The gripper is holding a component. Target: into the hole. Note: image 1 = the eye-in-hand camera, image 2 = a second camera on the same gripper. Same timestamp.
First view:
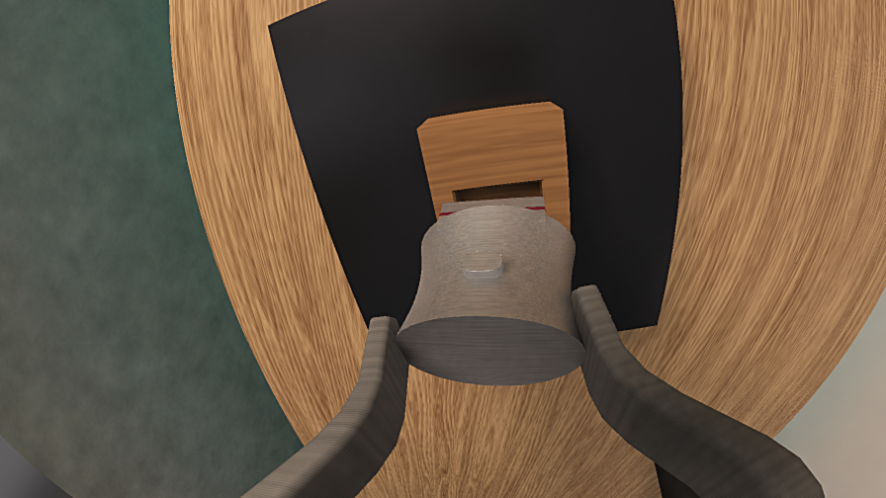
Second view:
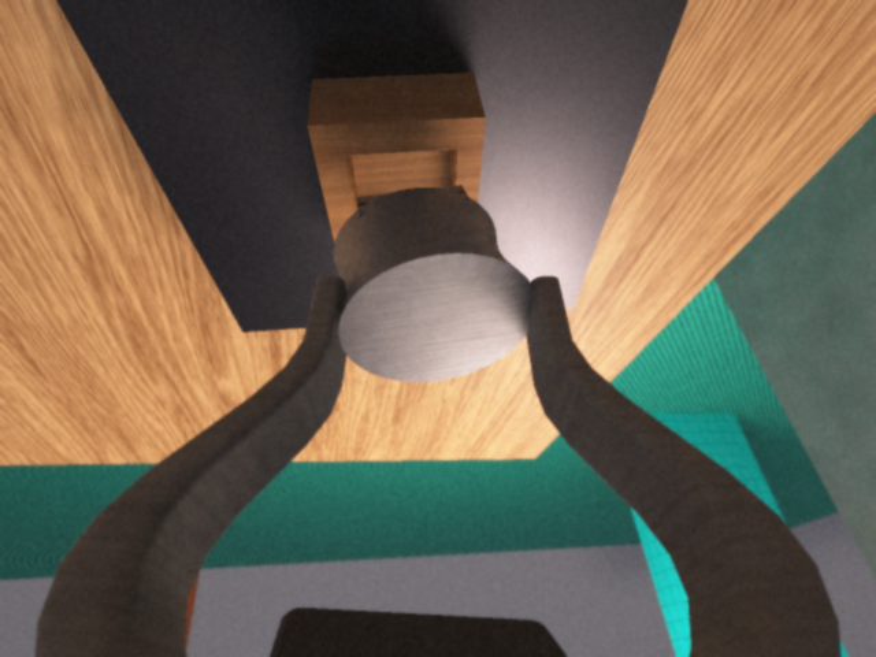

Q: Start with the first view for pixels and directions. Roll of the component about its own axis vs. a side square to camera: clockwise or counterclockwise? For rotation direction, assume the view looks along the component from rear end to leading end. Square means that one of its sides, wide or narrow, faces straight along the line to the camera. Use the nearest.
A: counterclockwise

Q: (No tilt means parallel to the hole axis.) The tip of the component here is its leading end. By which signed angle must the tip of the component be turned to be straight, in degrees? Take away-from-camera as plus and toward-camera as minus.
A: +16°

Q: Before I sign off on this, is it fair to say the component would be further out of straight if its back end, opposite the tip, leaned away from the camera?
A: Yes

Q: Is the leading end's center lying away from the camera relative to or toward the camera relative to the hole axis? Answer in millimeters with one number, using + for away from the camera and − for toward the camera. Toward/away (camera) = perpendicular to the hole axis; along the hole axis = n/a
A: -3.4

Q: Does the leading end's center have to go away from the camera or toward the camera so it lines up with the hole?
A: away

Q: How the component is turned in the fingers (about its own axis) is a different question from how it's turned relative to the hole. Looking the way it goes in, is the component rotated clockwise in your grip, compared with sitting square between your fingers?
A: No

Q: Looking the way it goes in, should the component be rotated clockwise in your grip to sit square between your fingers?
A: Yes

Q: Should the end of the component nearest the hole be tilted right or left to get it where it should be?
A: left

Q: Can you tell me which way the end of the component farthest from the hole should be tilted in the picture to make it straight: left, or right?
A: Right
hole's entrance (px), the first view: (503, 226)
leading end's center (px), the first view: (498, 234)
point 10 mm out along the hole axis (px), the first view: (504, 242)
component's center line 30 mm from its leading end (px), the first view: (490, 328)
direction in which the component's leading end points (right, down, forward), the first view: [0.17, -0.72, 0.67]
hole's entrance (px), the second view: (404, 196)
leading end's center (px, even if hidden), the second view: (412, 235)
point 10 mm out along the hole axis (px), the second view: (406, 222)
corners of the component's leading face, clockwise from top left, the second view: (358, 197), (457, 185), (458, 269), (371, 281)
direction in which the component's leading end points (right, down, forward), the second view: [-0.19, -0.62, 0.76]
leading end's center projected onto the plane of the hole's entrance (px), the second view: (409, 206)
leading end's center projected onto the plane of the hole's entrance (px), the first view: (497, 216)
